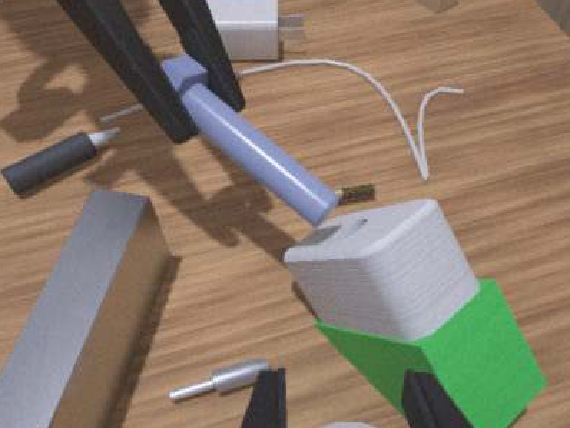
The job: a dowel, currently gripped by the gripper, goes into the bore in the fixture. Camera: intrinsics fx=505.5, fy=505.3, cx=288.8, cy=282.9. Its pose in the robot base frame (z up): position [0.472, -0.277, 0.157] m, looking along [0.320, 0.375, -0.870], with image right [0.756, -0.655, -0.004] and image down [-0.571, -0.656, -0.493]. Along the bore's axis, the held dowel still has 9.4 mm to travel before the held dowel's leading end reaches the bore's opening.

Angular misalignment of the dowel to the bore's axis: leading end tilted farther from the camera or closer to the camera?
Closer
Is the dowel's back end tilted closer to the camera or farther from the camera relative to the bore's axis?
Farther
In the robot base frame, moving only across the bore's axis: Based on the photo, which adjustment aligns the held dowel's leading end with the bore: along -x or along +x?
+x
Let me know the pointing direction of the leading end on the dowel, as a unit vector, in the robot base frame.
[0.16, -0.96, -0.21]
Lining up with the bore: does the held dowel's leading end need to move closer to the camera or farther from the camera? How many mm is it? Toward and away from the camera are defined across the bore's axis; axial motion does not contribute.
Unclear from this view: probably between 3.0 mm closer and 7.0 mm farther. I'd look again from closer, or from another side.
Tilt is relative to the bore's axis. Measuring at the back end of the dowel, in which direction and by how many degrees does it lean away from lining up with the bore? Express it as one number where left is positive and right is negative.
+20.0°
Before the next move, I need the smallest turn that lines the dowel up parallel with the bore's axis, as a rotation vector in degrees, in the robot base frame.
[26, 6, -7]
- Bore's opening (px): (347, 230)
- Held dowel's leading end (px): (326, 212)
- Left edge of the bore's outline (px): (328, 242)
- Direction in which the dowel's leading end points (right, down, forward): [0.75, 0.65, -0.13]
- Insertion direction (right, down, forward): [0.52, 0.82, 0.25]
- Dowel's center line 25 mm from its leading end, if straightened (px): (290, 149)
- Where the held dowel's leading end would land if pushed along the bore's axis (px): (340, 234)
